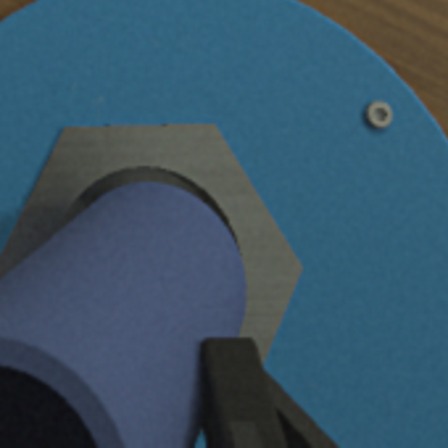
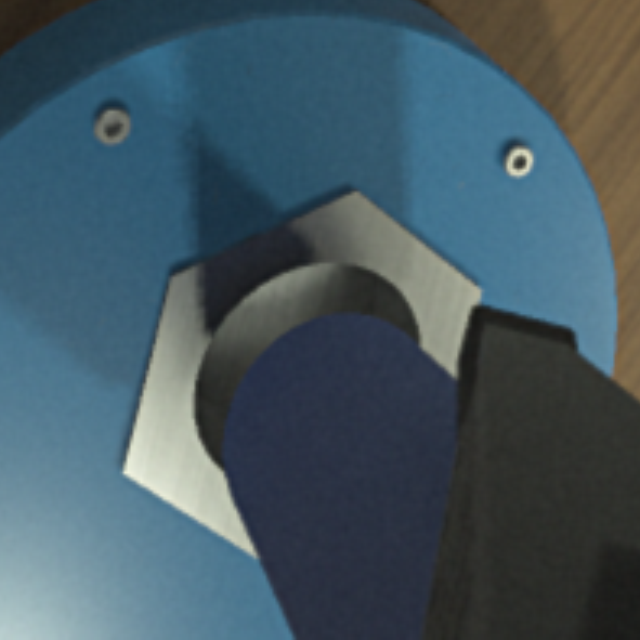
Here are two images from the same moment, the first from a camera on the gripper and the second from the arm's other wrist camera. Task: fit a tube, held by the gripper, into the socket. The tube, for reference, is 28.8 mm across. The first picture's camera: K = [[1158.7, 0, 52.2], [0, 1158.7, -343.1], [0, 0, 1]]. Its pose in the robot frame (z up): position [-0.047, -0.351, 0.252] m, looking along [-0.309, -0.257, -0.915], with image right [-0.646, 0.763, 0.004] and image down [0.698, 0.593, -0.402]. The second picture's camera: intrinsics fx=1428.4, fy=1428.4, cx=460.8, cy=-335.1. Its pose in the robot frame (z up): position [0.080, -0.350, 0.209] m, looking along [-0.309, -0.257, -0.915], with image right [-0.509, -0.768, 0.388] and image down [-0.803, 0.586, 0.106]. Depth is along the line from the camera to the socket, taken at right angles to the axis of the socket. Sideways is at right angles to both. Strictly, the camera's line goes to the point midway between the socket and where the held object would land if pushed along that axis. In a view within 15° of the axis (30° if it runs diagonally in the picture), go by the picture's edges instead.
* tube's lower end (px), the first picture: [153, 282]
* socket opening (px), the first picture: [146, 271]
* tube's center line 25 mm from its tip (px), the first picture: [118, 330]
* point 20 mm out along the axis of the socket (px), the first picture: [157, 282]
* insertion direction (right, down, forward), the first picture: [0.00, 0.40, 0.92]
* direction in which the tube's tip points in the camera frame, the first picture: [0.27, 0.24, 0.93]
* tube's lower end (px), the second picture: [337, 435]
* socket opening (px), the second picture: [310, 377]
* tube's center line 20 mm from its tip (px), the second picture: [377, 490]
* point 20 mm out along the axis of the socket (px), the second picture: [359, 470]
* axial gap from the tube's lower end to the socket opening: 13 mm
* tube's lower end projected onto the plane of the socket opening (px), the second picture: [307, 377]
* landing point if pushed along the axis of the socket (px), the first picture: [146, 275]

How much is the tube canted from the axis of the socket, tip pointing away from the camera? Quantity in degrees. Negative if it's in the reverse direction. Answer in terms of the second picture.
18

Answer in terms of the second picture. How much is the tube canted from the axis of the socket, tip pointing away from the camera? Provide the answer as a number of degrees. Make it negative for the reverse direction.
18

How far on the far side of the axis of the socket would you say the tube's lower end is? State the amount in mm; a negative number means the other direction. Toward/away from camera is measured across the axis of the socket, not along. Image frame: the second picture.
0

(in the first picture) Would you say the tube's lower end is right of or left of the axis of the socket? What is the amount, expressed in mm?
0 mm

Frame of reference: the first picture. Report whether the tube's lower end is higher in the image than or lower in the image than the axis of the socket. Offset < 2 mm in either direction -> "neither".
neither

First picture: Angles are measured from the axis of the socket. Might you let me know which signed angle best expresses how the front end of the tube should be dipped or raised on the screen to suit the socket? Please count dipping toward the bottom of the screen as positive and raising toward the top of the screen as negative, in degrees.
+9°

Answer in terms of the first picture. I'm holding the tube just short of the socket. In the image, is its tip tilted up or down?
Up
